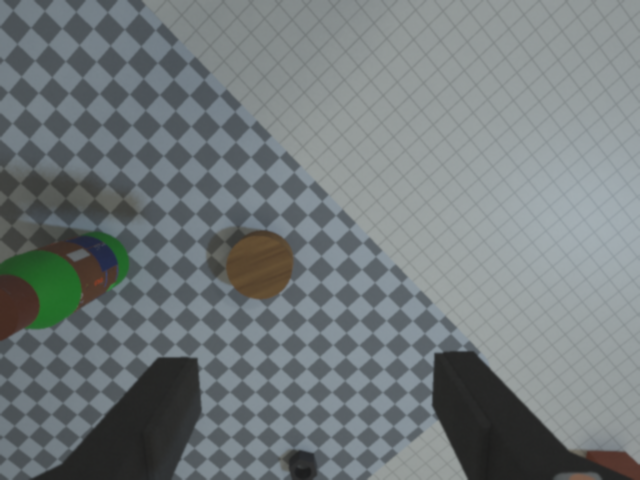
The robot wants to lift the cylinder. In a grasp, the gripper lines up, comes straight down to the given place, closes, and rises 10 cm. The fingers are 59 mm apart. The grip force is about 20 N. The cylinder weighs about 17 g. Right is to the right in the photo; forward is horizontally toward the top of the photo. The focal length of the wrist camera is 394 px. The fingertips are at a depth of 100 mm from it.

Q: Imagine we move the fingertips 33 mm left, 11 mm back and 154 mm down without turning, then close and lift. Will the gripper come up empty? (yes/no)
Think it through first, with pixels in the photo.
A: Open fingertips: (217, 267) and (309, 265)
Their height above the table: 17 mm
Way in: clear.
The fingers overlap it by 3 mm from their tips.
Width at the pads: 41 mm
Once gripped, the pads press on it head-on.
Weight: about 17 g
Center of mass: (261, 263), 0 mm horizontally from the middle of where it's gripped
The pads can hold that.
Answer: no

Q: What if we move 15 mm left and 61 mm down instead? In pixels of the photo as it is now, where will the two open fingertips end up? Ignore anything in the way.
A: (206, 300) and (352, 297)

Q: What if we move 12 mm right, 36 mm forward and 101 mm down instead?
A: (278, 202) and (399, 200)
